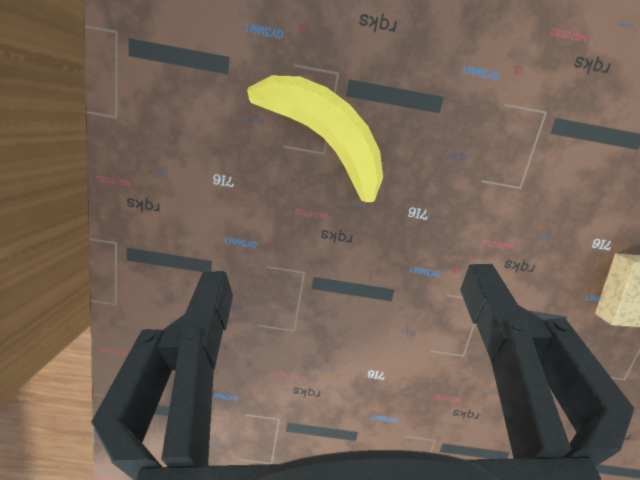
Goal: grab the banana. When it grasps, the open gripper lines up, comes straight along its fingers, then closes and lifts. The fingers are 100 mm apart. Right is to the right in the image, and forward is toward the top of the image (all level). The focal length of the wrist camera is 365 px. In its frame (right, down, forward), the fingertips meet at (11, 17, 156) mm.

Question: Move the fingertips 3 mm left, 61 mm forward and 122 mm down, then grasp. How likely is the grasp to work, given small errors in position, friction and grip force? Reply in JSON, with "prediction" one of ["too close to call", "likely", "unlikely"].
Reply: {"prediction": "unlikely"}
